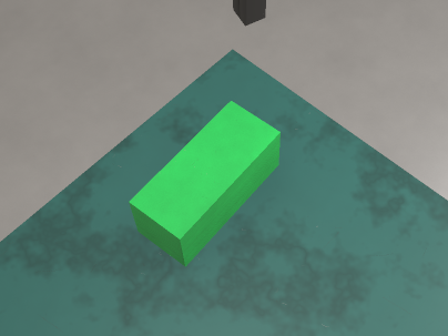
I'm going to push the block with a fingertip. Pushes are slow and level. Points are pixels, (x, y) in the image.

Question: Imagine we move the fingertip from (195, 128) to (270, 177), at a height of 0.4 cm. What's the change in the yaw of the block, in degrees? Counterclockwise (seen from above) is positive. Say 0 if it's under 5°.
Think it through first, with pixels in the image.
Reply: In the image, it goes mostly right.
The center of mass is at (208, 182). Projected to the push's height, it's at (210, 194).
The push's line passes above the center of mass.
Pushing right, above the center of mass, turns it clockwise.
Answer: -56
